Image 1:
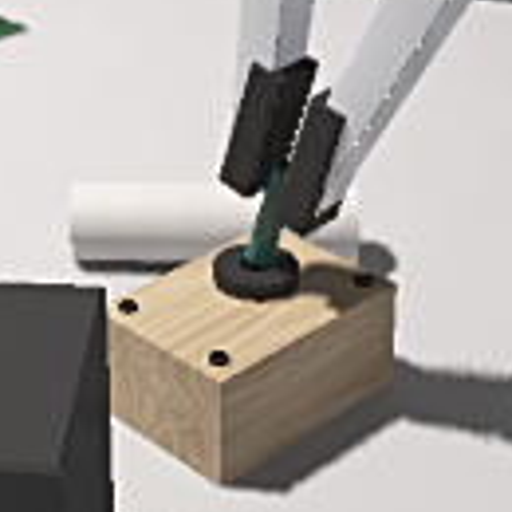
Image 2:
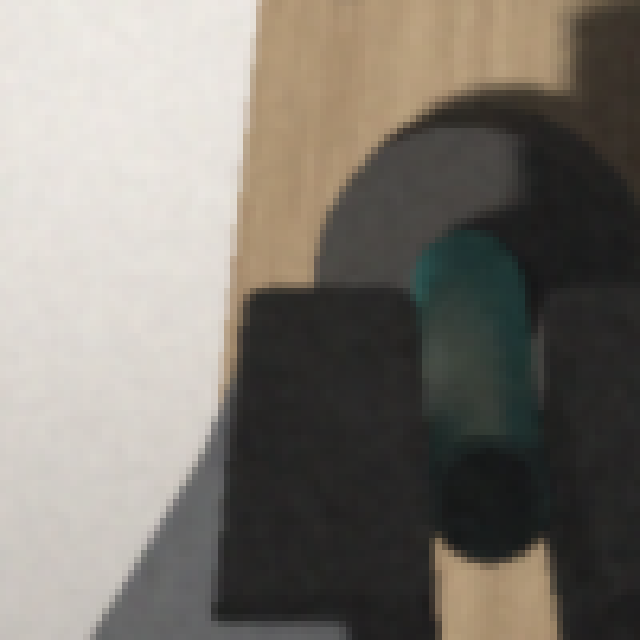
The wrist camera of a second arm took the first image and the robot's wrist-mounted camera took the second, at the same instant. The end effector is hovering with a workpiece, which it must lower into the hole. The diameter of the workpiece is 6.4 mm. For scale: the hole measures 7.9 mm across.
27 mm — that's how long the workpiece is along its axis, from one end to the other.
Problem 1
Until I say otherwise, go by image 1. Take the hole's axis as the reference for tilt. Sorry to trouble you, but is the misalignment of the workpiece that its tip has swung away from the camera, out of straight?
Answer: Yes
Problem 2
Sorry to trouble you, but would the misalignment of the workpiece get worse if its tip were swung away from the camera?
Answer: Yes
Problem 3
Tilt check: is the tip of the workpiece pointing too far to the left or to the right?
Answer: left
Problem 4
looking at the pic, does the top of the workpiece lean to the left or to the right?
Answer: right
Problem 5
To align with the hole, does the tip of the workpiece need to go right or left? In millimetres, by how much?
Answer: 0 mm
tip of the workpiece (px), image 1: x=258, y=257
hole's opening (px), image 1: x=256, y=263
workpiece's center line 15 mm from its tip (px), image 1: x=274, y=208
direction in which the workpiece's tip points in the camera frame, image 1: [-0.14, 0.84, 0.53]
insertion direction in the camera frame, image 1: [0.05, 0.94, 0.34]
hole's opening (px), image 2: x=476, y=299
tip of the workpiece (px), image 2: x=466, y=285
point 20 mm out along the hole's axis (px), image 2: x=381, y=440
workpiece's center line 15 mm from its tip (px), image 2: x=478, y=394
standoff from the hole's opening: 1 mm
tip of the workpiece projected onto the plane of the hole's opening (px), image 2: x=471, y=279
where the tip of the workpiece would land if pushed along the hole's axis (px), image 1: x=258, y=261
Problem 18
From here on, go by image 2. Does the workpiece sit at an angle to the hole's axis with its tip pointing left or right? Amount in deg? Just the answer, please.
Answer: left, 17 degrees
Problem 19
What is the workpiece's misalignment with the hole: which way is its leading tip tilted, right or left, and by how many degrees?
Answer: Left, 17 degrees
